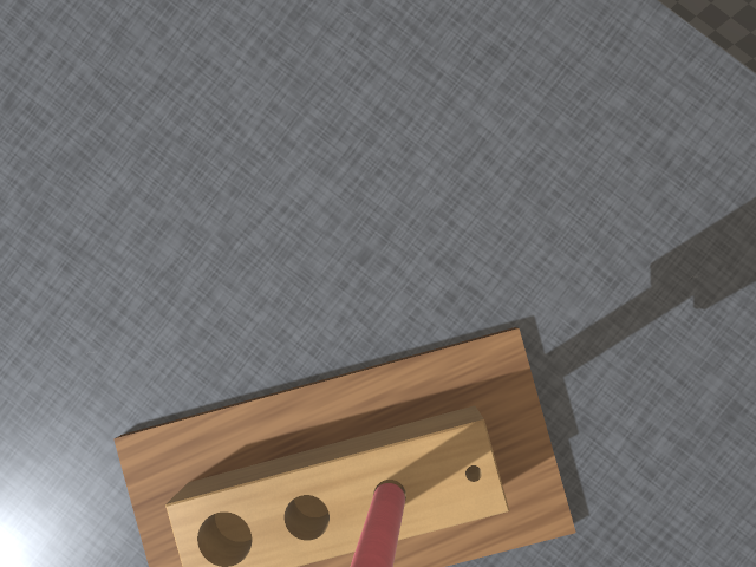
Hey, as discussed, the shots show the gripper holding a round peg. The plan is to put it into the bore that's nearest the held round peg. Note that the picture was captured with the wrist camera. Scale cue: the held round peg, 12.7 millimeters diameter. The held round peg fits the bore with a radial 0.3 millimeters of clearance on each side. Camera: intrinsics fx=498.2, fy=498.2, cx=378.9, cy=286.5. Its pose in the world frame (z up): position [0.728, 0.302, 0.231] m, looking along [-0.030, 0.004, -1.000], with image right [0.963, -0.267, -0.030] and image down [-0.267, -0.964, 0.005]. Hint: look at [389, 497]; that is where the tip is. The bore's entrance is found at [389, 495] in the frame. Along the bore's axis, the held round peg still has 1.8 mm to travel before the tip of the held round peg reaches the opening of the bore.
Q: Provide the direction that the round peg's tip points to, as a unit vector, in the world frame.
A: [0.12, 0.01, -0.99]

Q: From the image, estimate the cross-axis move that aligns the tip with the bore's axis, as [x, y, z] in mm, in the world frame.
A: [0.0, -0.1, 0.0]

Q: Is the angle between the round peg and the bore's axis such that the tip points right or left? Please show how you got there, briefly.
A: Tip at [389, 497]
30 mm back along its center line: [379, 538]
If it were straight, that would be at [388, 535]
The difference has a component of 9.6 px left
At about 2.94 px/mm, that's 9.6 / 2.94 = 3.3 mm
Its back end leans asin(3.3 / 30) = 6° that way, so its tip points right
Answer: Right

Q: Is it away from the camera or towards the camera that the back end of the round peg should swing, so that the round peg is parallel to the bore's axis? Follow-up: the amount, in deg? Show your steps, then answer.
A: If it were straight, the round peg would be seen about 23° from end-on
It's seen about 26° from end-on
Its back end leans 26 - 23 = 3° away from the camera, so its tip points towards the camera
Answer: Towards, 3 degrees

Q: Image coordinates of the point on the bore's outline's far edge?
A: [389, 512]

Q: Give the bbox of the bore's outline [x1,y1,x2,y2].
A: [373, 479, 406, 512]

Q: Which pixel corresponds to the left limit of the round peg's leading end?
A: [376, 496]

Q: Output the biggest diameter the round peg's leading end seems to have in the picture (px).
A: 28 px

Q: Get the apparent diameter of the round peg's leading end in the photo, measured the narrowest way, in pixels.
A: 26 px

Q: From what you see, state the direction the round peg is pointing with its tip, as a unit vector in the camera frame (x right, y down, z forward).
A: [0.14, -0.04, 0.99]

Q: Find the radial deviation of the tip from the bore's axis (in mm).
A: 0.1 mm
